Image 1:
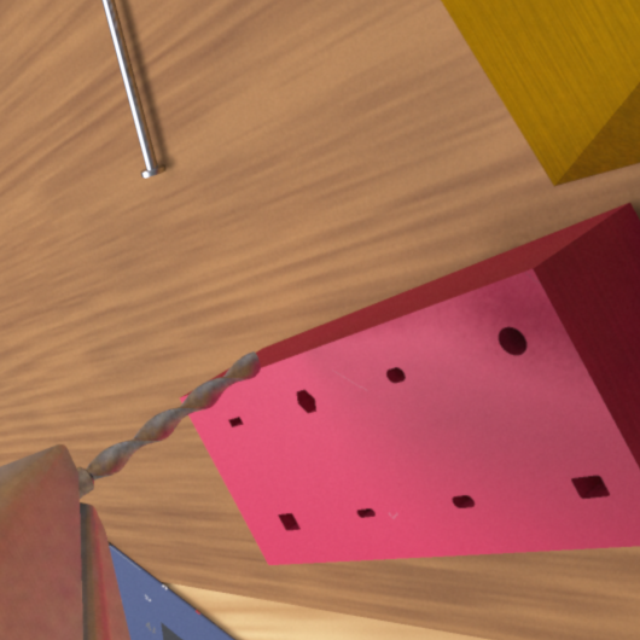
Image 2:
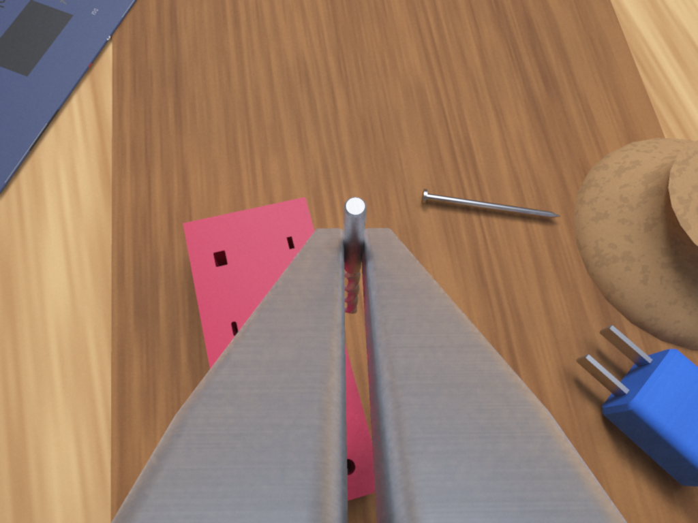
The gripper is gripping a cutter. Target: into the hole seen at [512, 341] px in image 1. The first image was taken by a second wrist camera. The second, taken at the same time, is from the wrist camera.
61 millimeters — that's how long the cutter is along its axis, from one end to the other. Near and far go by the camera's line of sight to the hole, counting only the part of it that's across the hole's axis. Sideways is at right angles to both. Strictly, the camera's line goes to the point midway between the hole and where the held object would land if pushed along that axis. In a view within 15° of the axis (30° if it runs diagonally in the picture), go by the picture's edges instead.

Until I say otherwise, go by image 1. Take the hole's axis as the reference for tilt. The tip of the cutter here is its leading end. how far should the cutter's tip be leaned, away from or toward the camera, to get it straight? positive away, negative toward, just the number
+2°

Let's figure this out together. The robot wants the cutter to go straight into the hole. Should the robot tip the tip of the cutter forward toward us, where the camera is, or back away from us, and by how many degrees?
Back away from us, 2 degrees.

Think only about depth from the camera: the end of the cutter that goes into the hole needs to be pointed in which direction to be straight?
Away from the camera

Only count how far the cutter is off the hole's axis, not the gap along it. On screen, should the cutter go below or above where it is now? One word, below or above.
below

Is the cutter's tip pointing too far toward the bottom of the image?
No

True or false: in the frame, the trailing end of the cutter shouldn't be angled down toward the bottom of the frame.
True

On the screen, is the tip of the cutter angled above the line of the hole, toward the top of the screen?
Yes

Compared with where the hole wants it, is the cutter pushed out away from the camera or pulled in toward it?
Pushed out
